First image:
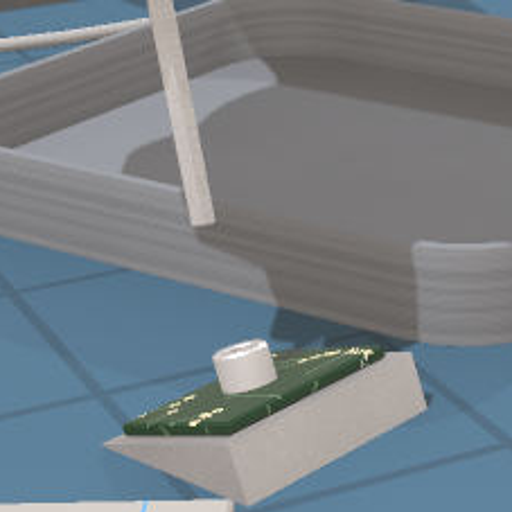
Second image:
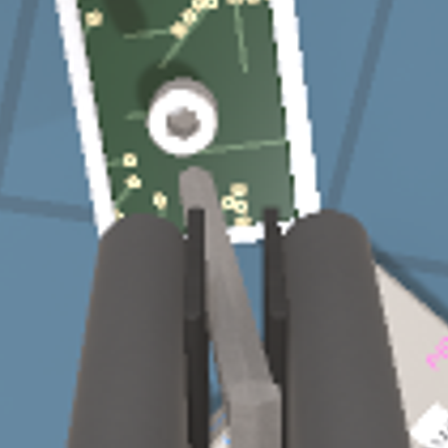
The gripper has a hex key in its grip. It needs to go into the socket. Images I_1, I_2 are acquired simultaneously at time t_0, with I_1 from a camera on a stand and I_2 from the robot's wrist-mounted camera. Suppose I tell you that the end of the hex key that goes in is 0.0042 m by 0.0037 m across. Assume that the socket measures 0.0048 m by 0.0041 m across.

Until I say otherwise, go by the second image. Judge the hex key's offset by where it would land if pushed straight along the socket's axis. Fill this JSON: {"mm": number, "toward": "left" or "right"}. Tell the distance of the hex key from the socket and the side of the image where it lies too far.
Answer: {"mm": 2, "toward": "right"}
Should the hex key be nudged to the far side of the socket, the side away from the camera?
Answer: No
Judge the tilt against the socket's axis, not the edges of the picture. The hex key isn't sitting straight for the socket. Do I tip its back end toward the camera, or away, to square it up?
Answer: Away
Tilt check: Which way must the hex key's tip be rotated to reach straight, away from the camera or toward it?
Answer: The tip must be rotated 4.1° toward the camera.
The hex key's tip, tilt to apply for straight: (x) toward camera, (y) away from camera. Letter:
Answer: x
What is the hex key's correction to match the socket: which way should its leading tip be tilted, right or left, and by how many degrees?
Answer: Right, 5.3 degrees
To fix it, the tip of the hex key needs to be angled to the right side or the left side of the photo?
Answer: It needs to be angled to the right side.
